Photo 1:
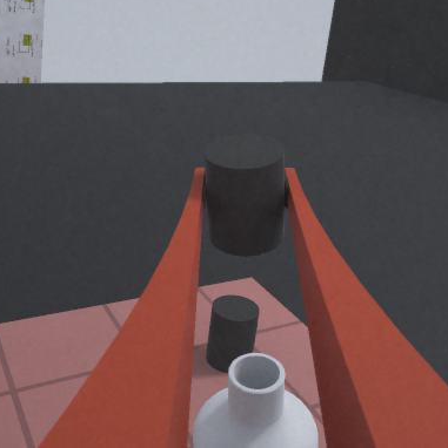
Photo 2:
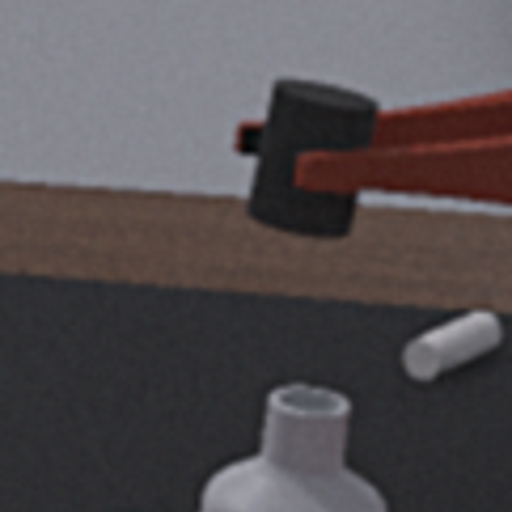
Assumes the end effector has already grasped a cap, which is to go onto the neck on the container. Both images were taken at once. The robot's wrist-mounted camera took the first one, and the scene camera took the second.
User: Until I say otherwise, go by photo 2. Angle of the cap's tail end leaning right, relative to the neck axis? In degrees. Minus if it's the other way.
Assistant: 5

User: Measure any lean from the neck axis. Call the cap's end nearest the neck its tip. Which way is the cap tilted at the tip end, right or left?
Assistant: Left

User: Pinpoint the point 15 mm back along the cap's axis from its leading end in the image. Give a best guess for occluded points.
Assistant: (313, 153)

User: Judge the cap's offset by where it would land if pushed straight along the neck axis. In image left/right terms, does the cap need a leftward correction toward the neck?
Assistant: No

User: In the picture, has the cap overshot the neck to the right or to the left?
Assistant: It has overshot to the left.

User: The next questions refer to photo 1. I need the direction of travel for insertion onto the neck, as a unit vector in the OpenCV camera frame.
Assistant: [0.00, 0.94, 0.34]

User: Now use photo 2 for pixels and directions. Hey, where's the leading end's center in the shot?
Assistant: (298, 222)

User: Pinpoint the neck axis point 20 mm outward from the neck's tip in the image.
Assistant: (322, 312)

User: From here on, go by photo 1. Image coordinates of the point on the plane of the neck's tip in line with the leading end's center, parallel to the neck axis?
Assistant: (245, 347)

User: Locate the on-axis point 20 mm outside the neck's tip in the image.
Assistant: (257, 317)

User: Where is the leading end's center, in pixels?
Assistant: (246, 234)

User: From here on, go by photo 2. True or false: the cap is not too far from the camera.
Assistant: True

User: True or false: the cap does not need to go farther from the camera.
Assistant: False

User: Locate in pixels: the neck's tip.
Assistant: (310, 401)

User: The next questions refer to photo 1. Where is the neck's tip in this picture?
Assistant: (256, 371)

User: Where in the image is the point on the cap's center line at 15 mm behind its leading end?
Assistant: (245, 190)

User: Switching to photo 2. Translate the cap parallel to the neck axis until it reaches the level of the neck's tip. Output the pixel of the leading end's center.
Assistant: (272, 409)
